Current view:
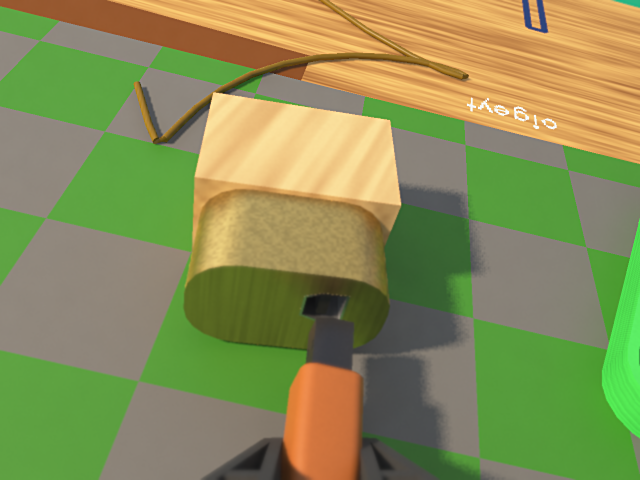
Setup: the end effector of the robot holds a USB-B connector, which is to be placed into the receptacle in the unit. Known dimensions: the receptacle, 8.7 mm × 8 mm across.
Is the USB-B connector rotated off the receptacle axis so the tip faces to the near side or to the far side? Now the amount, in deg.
1° to the far side

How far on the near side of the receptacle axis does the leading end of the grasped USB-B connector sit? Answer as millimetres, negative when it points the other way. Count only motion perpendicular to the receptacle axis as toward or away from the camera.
-1.6

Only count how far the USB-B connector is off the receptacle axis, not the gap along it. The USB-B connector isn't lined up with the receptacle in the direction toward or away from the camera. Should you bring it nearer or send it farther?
Nearer

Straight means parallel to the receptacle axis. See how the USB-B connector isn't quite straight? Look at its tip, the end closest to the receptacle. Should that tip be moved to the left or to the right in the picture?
Left

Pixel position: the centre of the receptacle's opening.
(323, 307)

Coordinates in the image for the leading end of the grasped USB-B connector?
(330, 328)

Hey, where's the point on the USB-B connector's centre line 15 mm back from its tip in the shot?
(325, 397)

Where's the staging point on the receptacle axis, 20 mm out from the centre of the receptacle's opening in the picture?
(323, 399)

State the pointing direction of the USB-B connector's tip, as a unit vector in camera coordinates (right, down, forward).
[0.08, -0.72, 0.69]

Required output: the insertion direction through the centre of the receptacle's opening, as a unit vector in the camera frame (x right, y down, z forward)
[0.00, -0.74, 0.67]

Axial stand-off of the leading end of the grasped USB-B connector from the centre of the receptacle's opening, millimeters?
3.9 mm

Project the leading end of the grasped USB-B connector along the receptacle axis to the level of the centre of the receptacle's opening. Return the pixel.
(330, 312)

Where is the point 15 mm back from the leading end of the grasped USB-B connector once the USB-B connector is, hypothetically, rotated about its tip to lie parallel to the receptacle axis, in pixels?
(331, 398)
